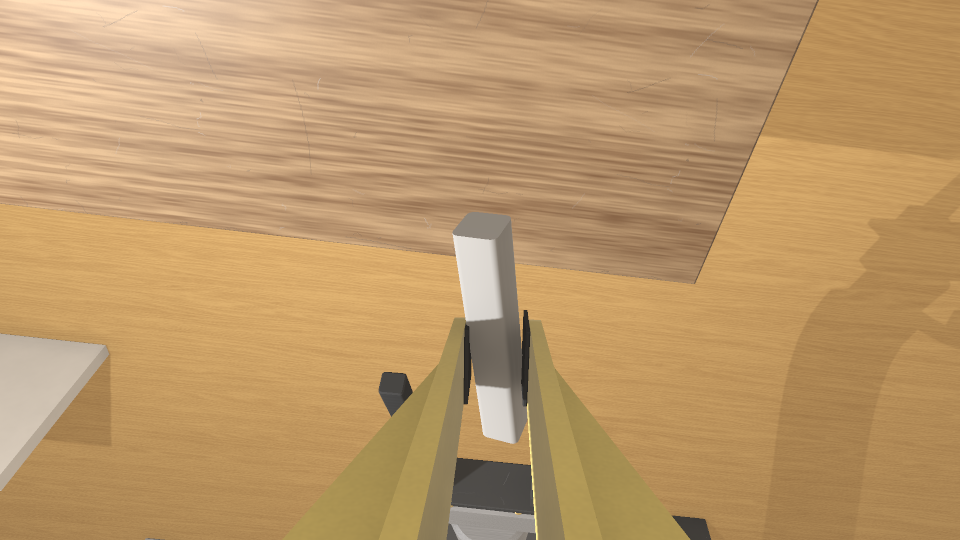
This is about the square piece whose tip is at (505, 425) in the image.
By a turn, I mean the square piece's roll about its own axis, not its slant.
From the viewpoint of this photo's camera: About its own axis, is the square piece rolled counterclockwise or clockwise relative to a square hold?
clockwise

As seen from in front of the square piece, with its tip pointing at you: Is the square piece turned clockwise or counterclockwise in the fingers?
counterclockwise

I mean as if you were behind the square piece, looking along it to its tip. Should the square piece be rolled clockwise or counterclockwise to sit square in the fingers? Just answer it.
counterclockwise
